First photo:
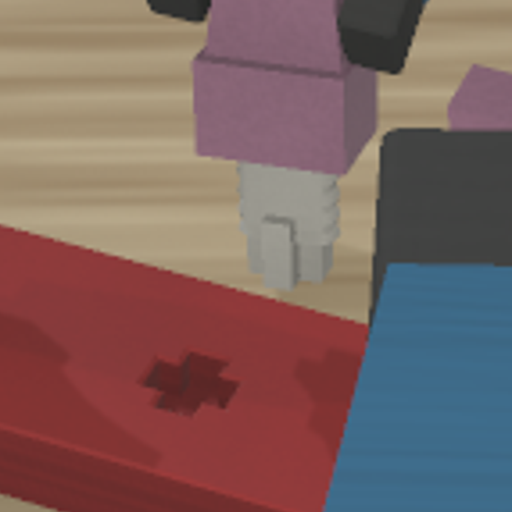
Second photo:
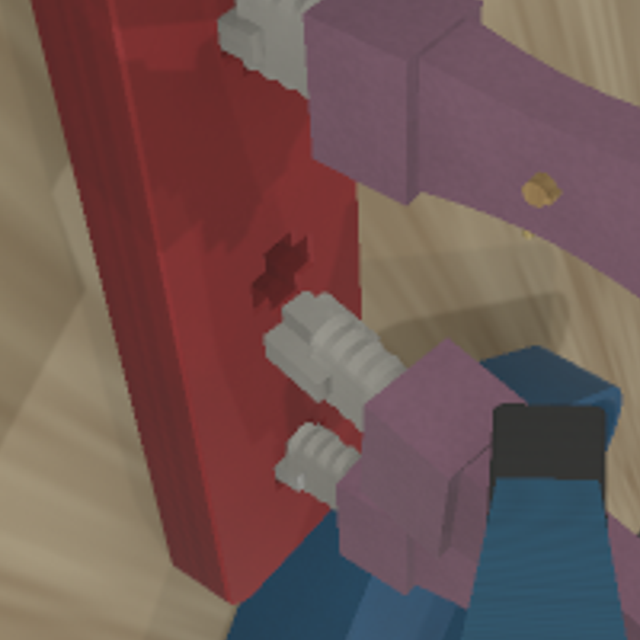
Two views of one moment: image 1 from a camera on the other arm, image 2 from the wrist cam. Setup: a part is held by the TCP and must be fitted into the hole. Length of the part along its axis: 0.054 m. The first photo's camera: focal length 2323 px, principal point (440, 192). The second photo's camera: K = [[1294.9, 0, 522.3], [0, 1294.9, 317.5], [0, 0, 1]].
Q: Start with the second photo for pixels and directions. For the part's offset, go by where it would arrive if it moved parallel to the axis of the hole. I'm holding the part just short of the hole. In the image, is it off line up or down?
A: down
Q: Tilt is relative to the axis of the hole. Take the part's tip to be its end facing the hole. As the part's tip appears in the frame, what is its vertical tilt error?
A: Tip tilted up
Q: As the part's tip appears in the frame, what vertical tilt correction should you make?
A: Tip tilted down
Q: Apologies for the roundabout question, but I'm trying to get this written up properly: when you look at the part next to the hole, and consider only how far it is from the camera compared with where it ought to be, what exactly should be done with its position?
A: Move it farther from the camera
